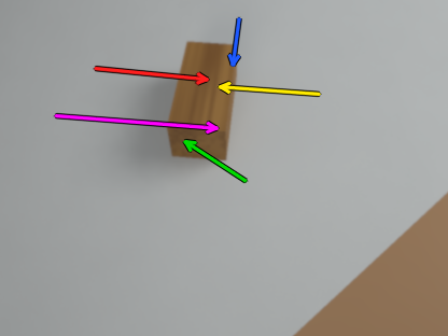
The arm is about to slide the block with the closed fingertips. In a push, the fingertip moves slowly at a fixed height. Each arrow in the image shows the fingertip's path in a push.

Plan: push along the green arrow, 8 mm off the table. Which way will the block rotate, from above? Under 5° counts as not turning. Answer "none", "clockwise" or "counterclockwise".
clockwise
